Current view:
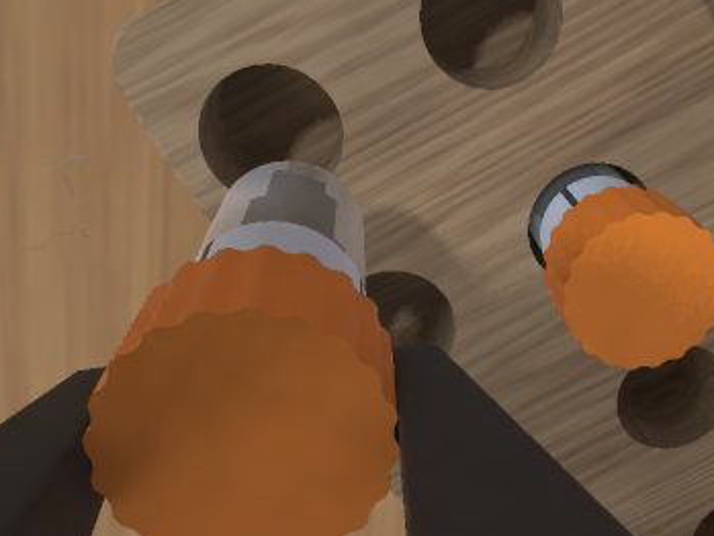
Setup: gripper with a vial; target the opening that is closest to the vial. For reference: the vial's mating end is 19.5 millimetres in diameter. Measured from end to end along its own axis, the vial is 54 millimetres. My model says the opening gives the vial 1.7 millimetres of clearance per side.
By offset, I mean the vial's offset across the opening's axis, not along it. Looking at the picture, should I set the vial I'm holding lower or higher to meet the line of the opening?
higher
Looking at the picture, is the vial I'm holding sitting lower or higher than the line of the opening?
lower
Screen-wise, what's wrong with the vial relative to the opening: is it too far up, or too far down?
It's too far down on the screen.
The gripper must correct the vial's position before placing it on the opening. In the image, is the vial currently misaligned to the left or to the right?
To the right
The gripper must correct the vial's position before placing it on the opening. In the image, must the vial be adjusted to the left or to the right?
To the left
